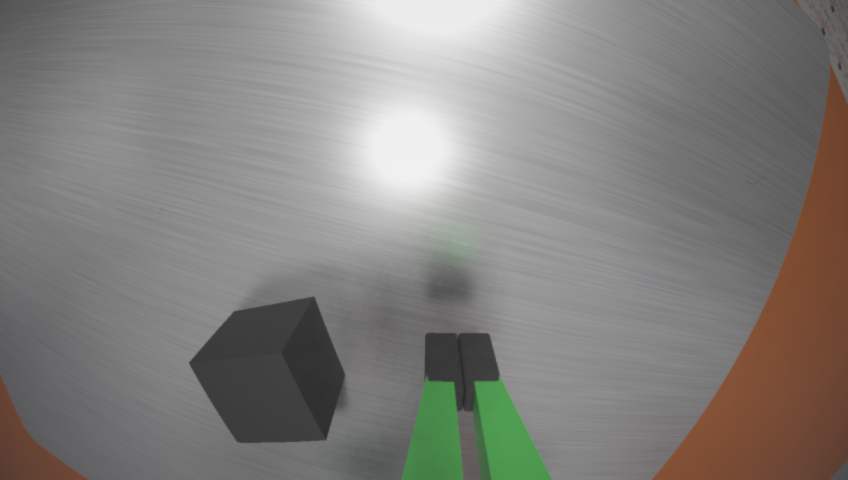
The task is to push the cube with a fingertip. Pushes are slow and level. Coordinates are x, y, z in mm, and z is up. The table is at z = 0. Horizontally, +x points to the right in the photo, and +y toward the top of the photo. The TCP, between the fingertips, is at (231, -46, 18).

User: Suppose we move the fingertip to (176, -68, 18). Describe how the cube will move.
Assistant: It slides, and turns clockwise by about 30° (seen from above).

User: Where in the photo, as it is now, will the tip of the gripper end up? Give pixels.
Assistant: (293, 389)

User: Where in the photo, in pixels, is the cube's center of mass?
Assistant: (273, 371)

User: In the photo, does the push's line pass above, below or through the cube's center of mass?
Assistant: Below it
